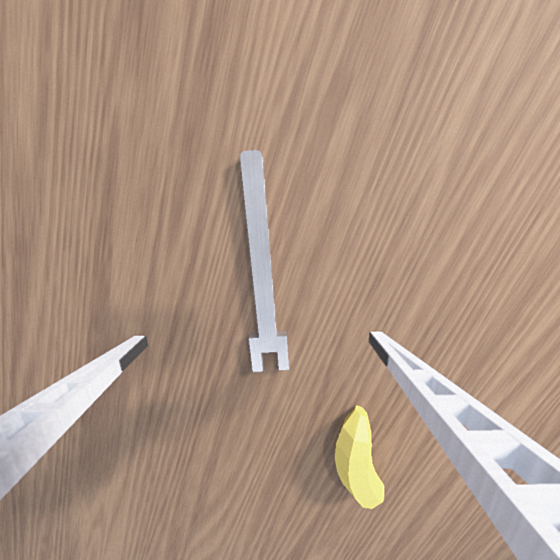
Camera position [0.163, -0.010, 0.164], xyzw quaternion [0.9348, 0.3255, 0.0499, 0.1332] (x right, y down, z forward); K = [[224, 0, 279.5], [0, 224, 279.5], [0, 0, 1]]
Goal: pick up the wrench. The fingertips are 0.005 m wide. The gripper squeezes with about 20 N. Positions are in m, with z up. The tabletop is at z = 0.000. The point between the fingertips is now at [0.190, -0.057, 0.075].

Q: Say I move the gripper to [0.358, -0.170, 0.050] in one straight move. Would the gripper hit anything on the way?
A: No
